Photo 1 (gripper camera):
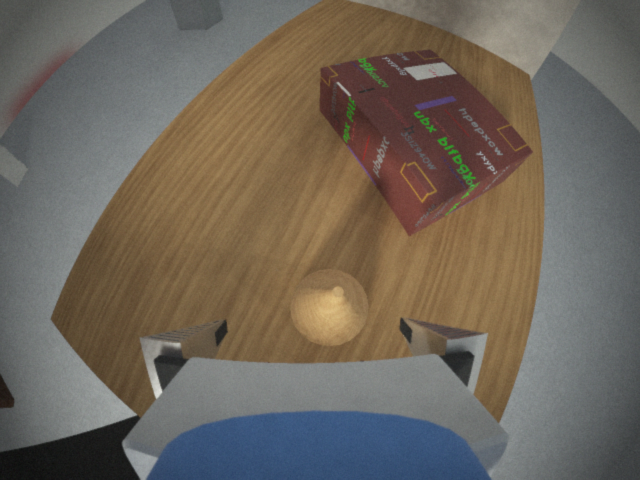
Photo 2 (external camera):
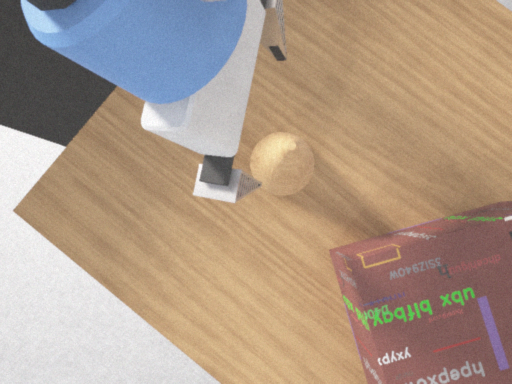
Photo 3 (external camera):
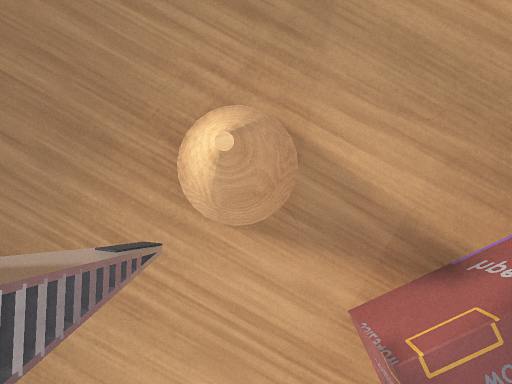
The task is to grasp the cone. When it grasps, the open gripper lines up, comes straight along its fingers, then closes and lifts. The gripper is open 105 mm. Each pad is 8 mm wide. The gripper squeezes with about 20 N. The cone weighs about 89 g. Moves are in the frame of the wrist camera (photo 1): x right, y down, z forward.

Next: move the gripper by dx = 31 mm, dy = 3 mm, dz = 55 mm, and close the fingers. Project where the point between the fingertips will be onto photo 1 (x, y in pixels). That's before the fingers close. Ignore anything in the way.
(354, 308)

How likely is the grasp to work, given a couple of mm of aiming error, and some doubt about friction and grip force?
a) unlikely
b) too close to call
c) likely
b

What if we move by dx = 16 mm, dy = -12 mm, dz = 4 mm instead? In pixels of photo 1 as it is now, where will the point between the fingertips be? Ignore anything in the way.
(340, 306)

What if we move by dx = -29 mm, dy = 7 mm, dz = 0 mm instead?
(266, 337)

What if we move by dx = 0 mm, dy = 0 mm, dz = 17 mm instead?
(314, 319)

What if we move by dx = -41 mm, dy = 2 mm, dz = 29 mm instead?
(256, 316)

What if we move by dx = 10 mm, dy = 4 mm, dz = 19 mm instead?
(330, 323)

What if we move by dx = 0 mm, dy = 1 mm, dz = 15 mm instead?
(314, 322)

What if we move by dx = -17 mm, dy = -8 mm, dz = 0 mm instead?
(285, 313)

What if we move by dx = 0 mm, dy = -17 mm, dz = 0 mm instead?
(314, 300)
